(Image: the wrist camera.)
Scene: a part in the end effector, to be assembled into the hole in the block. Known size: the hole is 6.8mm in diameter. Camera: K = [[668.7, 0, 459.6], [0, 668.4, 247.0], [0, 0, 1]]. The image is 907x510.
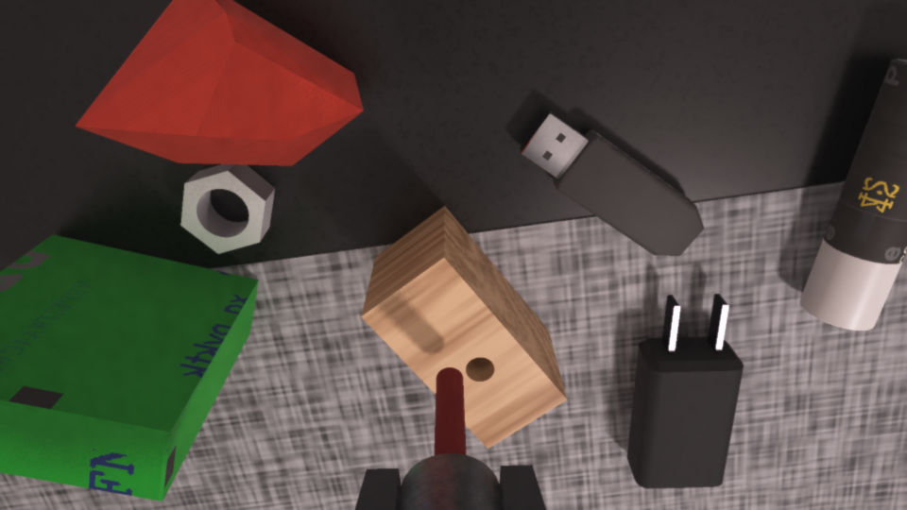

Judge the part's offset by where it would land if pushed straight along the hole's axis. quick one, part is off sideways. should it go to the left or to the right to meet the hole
to the right
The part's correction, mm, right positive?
7.0 mm
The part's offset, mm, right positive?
-7.0 mm
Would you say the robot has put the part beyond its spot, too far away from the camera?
No
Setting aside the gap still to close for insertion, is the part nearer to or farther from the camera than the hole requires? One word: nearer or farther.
nearer
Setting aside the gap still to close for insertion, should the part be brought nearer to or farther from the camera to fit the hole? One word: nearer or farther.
farther
